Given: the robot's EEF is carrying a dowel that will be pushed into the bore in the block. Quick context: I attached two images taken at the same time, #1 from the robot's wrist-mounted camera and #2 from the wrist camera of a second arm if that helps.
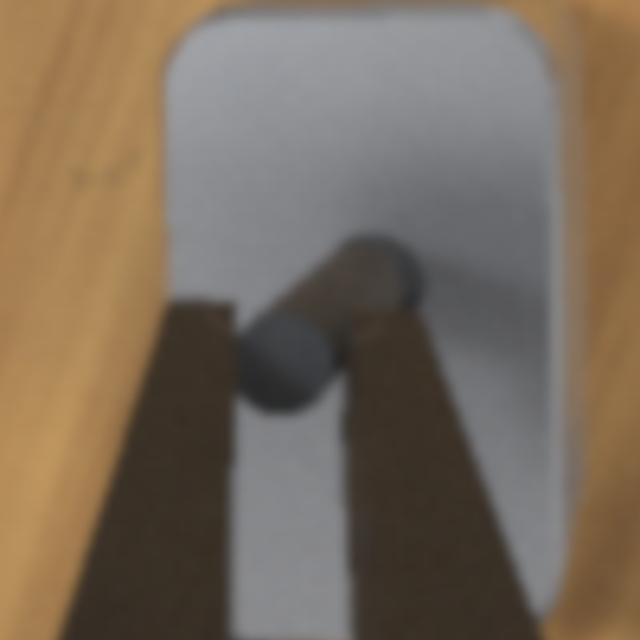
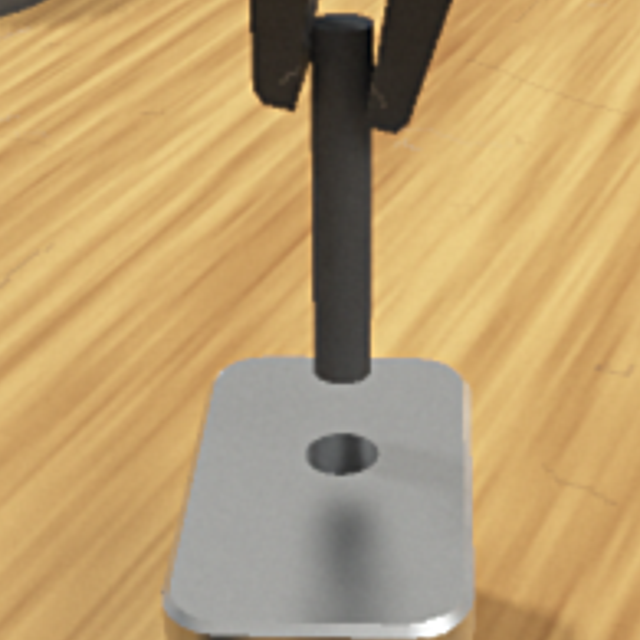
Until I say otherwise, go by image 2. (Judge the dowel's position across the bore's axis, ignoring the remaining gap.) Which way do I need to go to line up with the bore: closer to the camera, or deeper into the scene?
Closer to the camera.
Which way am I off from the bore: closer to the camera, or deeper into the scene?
Deeper into the scene.
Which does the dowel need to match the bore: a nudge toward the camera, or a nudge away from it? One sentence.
It needs a nudge toward the camera.
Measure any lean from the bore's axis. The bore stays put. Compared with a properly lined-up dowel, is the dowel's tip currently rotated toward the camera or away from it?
The tip is rotated 3° toward the camera.
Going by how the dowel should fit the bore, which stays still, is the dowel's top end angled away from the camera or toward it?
The top end is angled 3 degrees away from the camera.
